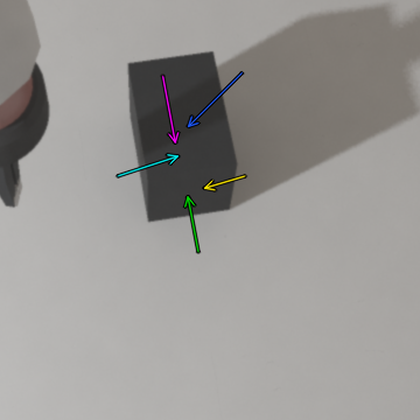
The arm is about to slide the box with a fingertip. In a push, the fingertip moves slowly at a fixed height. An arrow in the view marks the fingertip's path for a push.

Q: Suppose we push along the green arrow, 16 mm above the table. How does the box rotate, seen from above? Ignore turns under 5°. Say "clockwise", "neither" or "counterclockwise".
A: neither
